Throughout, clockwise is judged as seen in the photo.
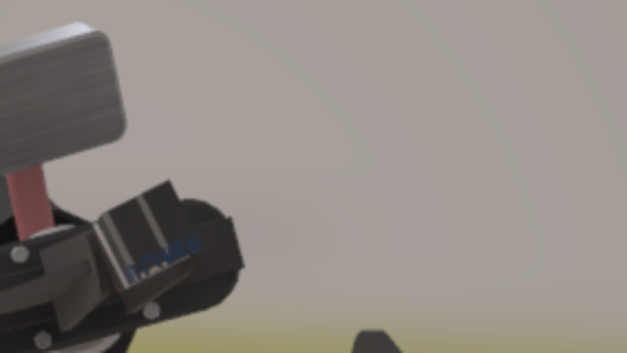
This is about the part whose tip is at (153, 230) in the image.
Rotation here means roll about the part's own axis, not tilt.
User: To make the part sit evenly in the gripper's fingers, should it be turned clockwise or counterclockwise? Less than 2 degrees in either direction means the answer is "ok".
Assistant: clockwise
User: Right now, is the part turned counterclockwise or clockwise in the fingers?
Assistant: counterclockwise
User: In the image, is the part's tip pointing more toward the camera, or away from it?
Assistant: toward
